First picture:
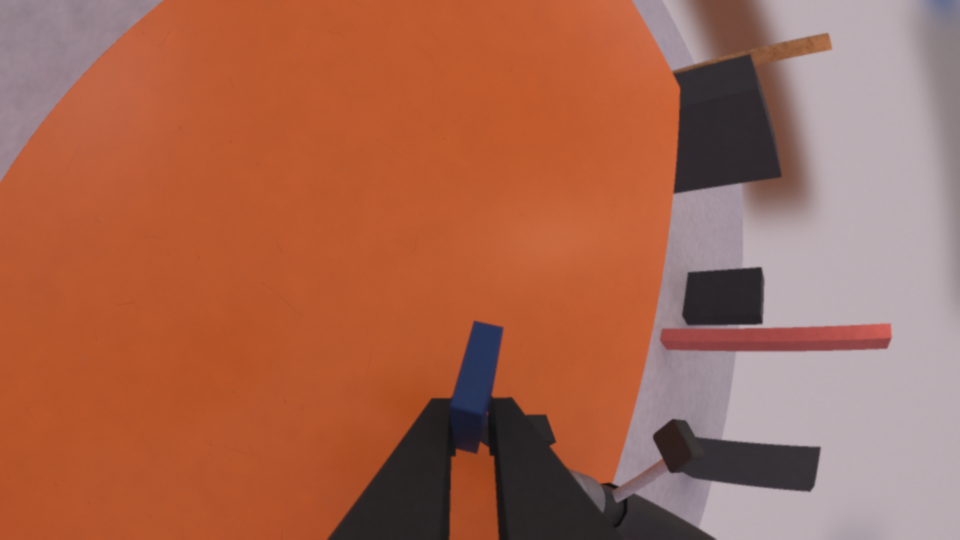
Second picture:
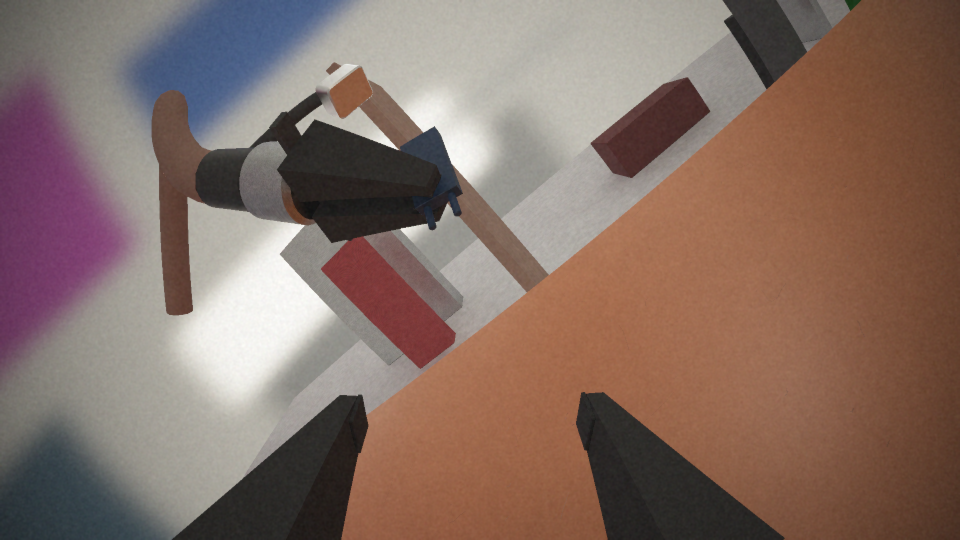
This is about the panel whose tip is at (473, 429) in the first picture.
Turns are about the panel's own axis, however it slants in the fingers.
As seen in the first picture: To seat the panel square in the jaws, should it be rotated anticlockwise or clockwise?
anticlockwise
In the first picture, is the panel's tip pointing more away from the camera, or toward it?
away
